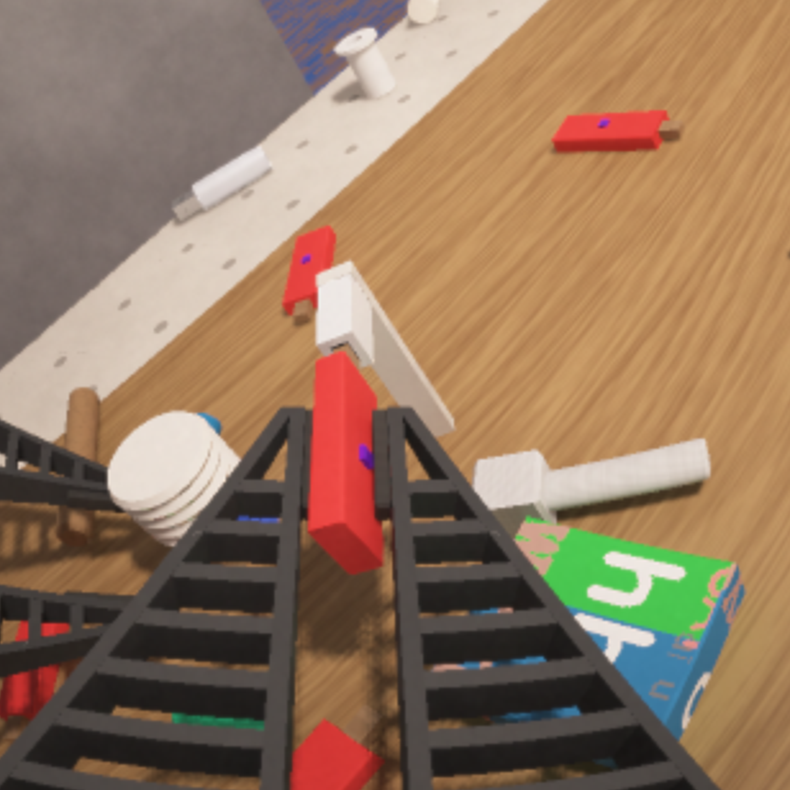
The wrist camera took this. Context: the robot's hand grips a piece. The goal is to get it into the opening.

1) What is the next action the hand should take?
It's lined up and straight, so guide it straight in.
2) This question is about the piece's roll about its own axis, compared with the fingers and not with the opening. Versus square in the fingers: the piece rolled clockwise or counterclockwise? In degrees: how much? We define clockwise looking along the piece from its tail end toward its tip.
Hard to tell from this view: somewhere between 12 degrees counterclockwise and 44 degrees counterclockwise. A closer look or another angle would help.
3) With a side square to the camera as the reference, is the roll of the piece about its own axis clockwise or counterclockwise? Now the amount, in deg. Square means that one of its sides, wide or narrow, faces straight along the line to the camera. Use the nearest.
Can't tell exactly from this view: probably between 13 degrees counterclockwise and 45 degrees counterclockwise. A closer look or another angle would help.
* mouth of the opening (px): (345, 354)
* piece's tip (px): (346, 354)
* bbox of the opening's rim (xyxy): [329, 341, 361, 367]
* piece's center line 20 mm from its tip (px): (346, 435)
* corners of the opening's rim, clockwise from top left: (329, 348), (347, 341), (361, 360), (343, 367)
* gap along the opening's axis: 0.2 mm
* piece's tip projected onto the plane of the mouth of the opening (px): (346, 354)
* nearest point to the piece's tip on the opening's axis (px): (345, 354)
